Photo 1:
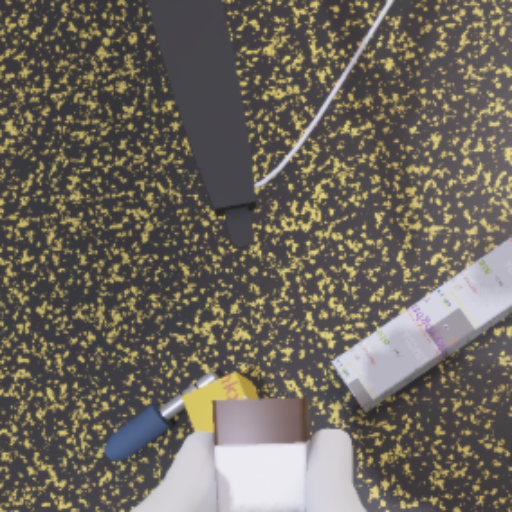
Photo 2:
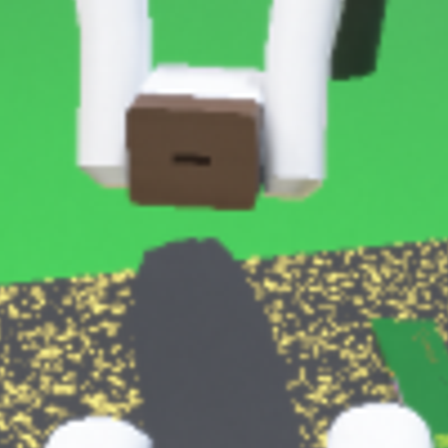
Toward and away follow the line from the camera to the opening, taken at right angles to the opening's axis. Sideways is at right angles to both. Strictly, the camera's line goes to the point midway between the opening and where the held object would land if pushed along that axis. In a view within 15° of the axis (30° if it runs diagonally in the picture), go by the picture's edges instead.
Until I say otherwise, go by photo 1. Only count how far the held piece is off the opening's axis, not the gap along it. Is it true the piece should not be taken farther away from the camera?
Yes
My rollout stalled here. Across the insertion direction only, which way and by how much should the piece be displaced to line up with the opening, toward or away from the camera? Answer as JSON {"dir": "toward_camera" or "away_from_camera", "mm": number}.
{"dir": "toward_camera", "mm": 1.8}
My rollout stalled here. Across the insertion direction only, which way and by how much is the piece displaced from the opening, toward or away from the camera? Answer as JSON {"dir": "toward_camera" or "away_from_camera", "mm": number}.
{"dir": "away_from_camera", "mm": 1.8}
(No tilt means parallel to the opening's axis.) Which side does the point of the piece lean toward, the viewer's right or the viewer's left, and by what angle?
The viewer's right, 11.9°
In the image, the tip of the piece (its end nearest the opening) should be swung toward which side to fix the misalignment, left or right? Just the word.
left
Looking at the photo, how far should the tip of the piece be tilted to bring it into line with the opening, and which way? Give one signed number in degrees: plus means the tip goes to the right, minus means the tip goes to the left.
-11.9°
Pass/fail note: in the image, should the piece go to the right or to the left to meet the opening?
To the right
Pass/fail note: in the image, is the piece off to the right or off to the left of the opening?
Off to the left
